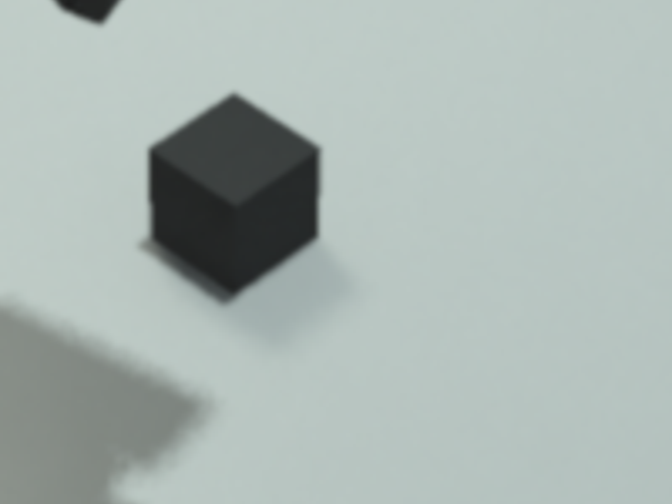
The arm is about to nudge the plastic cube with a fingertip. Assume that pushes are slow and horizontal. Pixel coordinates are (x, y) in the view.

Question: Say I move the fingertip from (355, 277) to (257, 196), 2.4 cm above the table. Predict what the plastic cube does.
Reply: It slides along with almost no turn.
